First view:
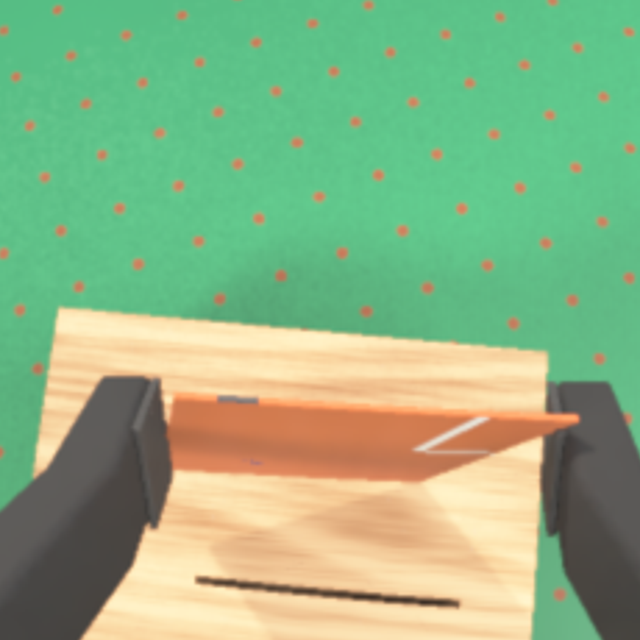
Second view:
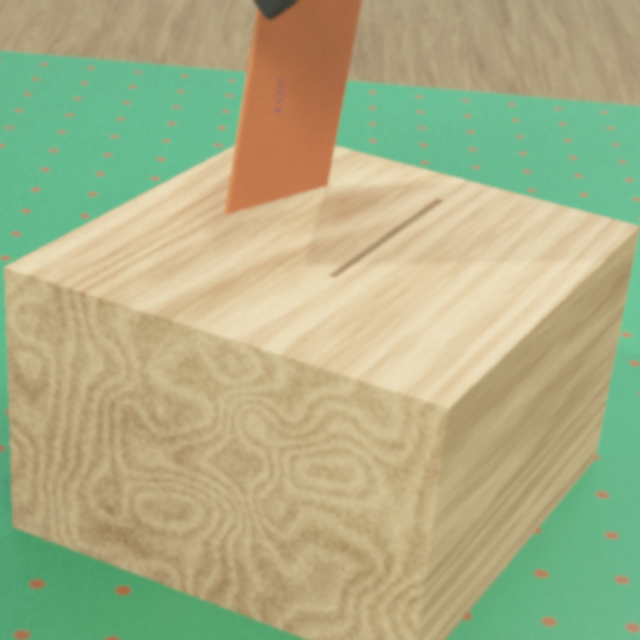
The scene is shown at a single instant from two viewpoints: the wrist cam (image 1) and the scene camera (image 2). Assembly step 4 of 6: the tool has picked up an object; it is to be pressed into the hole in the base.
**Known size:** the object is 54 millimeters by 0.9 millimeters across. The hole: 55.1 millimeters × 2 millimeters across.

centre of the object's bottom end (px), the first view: (291, 475)
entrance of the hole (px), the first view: (326, 593)
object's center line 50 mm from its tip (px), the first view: (335, 443)
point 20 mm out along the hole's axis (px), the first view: (323, 590)
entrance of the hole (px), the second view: (389, 235)
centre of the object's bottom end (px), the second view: (279, 199)
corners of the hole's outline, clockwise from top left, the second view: (328, 275), (436, 198), (444, 200), (336, 277)
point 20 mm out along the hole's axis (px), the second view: (398, 148)
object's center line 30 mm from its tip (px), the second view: (303, 60)
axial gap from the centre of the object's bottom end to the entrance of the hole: 6 mm
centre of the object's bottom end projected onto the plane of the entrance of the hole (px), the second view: (277, 222)
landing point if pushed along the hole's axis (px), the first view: (293, 478)
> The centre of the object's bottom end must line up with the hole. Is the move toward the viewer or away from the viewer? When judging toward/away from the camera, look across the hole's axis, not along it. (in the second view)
toward
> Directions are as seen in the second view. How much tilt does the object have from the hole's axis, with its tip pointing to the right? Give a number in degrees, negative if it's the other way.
-6
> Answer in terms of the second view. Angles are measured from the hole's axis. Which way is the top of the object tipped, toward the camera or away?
away
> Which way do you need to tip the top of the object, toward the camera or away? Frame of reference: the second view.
toward
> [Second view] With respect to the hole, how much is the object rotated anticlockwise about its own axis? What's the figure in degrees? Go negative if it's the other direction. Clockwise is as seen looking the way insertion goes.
4
